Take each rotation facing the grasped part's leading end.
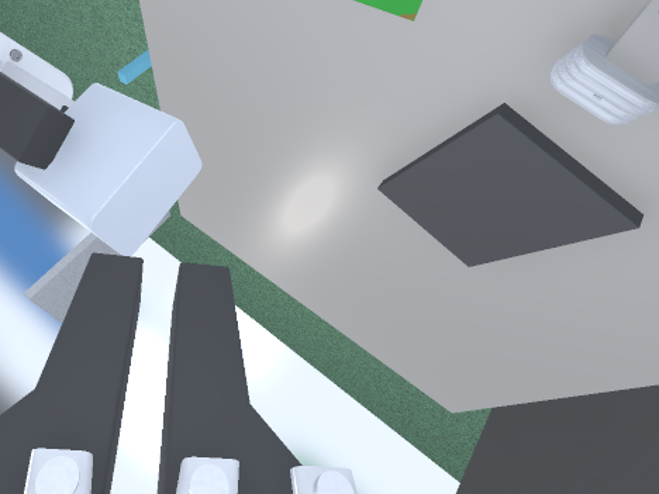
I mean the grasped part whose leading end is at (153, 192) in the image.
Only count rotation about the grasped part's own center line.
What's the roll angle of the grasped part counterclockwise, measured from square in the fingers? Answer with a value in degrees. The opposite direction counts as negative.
-20

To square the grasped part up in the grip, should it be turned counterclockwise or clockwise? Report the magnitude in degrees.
20° counterclockwise
